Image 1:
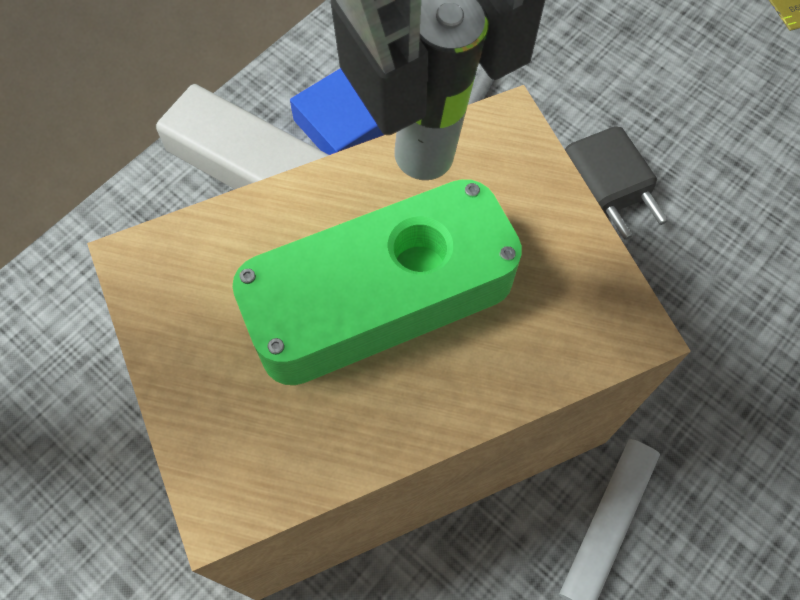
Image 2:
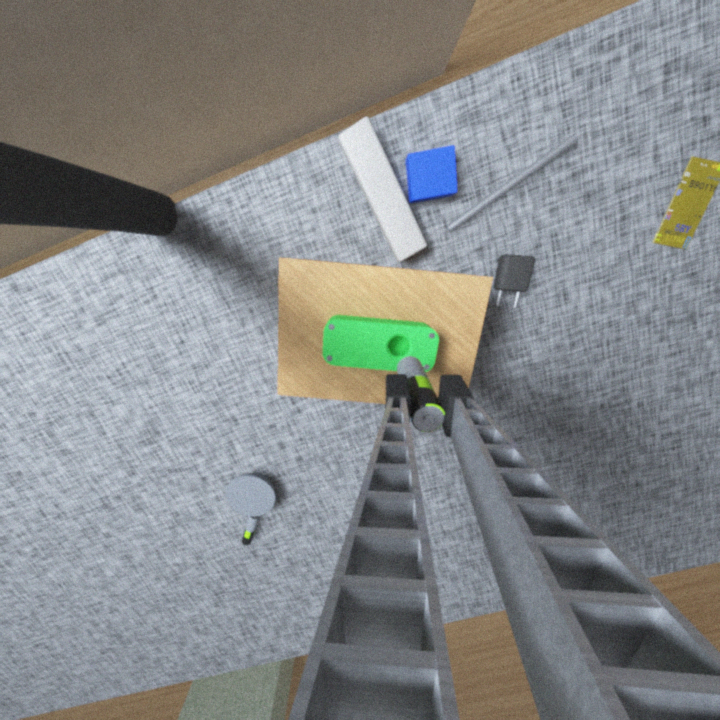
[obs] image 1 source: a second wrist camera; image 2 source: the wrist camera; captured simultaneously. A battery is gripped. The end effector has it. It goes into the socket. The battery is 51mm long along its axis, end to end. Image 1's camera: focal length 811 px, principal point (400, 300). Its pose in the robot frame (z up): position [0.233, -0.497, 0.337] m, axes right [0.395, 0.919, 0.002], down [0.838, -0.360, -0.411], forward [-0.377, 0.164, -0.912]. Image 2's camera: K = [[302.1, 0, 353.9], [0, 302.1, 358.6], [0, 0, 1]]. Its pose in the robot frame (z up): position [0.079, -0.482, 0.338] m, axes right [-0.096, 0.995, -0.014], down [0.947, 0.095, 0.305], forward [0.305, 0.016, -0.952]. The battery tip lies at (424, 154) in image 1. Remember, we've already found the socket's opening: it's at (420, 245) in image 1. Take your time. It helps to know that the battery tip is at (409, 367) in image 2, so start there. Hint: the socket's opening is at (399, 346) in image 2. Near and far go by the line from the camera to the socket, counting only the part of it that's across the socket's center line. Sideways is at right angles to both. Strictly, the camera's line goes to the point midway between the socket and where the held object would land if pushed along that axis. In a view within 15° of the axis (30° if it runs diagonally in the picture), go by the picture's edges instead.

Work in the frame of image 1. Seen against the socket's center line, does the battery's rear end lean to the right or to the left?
right
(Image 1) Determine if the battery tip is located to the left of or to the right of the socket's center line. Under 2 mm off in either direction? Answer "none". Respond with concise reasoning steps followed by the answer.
Tip at (424, 154), socket at (420, 245)
Gap along the axis ≈ 45.1 mm
Pushed straight in, it lands at (419, 243)
Its miss has a component of 0.8 px to the left
Scale that way ≈ 3.46 px/mm
Offset = 0.8 / 3.46 = 0.2 mm
Answer: none
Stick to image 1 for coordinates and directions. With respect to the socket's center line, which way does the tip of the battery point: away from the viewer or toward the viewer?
away
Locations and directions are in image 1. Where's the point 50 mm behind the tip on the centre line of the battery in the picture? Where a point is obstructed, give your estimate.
(449, 17)
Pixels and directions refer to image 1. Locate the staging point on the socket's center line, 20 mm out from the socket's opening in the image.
(422, 209)
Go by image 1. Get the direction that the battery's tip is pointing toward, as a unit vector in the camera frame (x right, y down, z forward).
[-0.06, 0.32, 0.94]
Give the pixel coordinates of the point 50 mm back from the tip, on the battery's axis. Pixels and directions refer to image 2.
(428, 419)
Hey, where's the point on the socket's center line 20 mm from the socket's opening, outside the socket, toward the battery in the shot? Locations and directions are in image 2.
(403, 355)
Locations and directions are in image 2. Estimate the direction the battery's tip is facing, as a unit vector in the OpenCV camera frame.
[0.00, -0.41, 0.91]
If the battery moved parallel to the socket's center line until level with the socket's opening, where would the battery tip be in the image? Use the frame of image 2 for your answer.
(399, 346)
